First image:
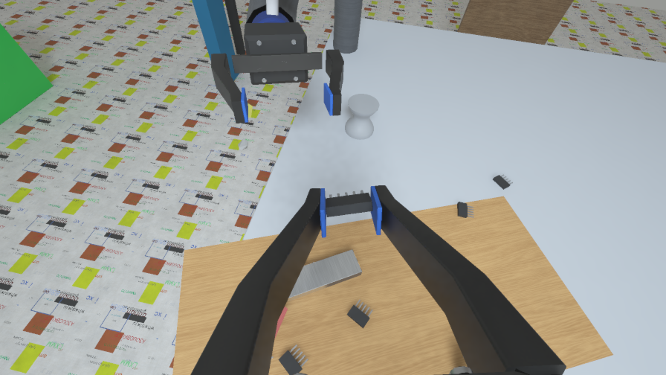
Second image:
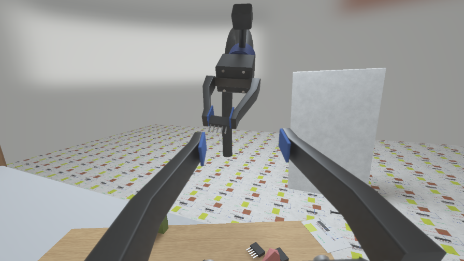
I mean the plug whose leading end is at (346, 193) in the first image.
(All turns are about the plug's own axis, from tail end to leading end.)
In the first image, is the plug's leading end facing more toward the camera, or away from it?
Away

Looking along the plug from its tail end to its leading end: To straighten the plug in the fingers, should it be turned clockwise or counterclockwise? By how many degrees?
5 degrees clockwise
